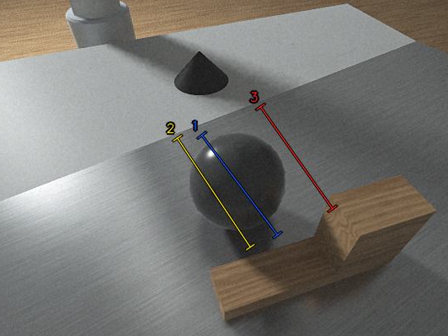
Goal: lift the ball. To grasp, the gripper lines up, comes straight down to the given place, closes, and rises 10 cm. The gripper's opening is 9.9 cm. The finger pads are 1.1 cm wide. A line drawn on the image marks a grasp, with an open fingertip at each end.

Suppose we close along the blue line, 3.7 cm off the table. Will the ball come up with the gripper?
Yes
